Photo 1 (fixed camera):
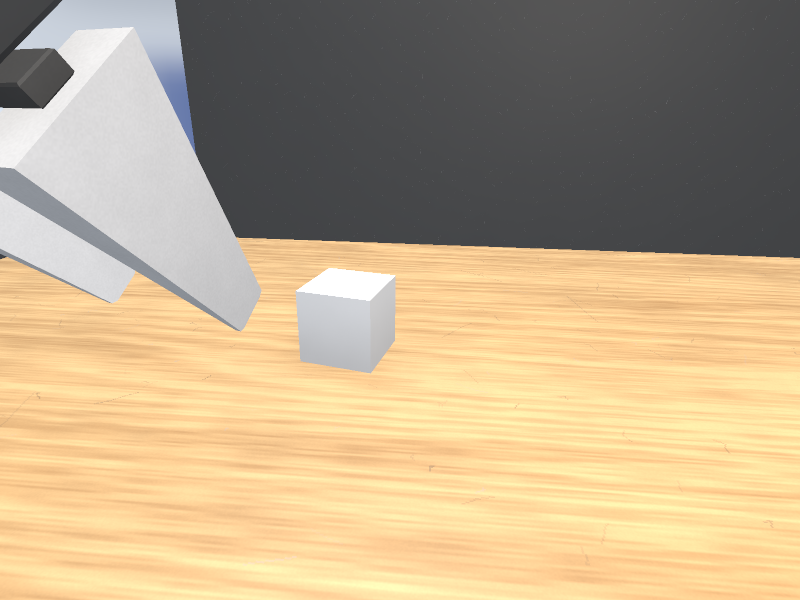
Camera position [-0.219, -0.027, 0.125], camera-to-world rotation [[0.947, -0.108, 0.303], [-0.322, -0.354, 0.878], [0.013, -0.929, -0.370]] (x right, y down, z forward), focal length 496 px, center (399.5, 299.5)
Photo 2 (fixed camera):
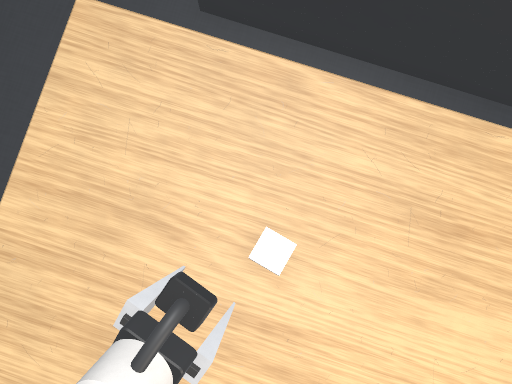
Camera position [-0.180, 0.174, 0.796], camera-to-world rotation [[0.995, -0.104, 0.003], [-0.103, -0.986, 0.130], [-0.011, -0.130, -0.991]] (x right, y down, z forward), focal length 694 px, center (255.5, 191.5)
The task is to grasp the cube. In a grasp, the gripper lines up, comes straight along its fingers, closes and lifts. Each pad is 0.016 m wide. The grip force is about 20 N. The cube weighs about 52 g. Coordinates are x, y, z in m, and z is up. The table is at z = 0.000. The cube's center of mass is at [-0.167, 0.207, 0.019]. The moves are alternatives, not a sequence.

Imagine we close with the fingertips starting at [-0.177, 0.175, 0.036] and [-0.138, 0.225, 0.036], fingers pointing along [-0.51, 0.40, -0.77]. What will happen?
It's held firmly, and lifts cleanly.

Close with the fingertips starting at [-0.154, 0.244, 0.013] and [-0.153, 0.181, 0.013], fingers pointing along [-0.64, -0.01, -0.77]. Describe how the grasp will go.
It slips out as the fingers close.

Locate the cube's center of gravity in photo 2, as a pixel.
[272, 251]
